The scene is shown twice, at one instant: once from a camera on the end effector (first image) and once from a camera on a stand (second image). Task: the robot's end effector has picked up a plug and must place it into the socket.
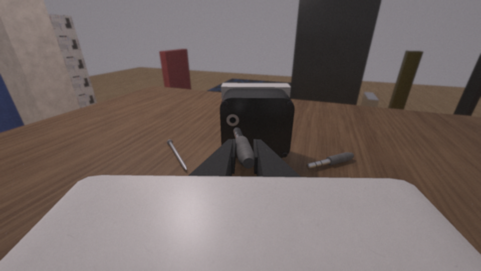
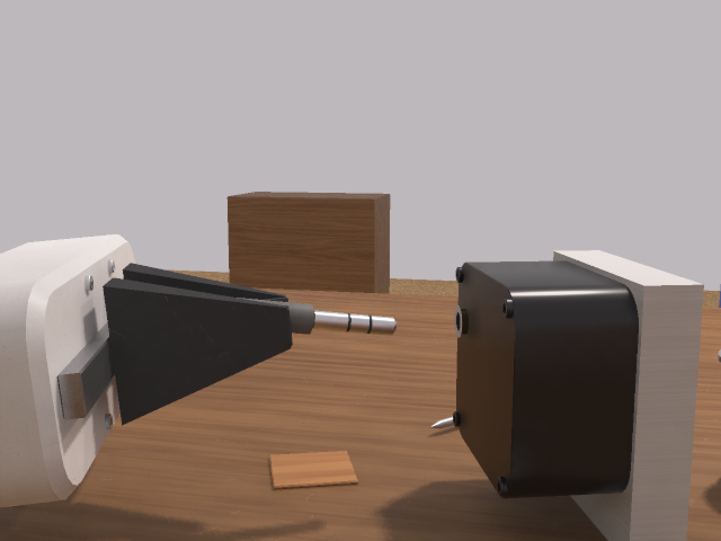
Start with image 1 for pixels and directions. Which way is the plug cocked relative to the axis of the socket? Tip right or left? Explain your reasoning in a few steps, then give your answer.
Tip at (236, 130)
50 mm back along its center line: (245, 153)
If it were straight, that would be at (234, 163)
The difference has a component of 9.6 px right
At about 1.57 px/mm, that's 9.6 / 1.57 = 6.1 mm
Its tail end leans asin(6.1 / 50) = 7° that way, so its tip points left
=> Left
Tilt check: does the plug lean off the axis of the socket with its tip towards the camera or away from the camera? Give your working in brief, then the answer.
Tip at (236, 130)
50 mm back along its center line: (245, 153)
If it were straight, that would be at (234, 163)
The difference has a component of 10.4 px towards the camera
At about 1.34 px/mm, that's 10.4 / 1.34 = 7.8 mm
Its tail end leans asin(7.8 / 50) = 9° that way, so its tip points away from the camera
=> Away
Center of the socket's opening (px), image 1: (232, 120)
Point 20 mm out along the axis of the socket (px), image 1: (231, 128)
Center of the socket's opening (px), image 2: (458, 321)
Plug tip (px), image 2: (394, 326)
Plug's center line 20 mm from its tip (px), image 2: (338, 321)
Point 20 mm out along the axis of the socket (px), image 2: (403, 322)
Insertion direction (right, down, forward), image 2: [0.99, -0.02, 0.11]
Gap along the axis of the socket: 23.9 mm
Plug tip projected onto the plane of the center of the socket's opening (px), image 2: (461, 325)
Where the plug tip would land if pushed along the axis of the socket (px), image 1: (237, 120)
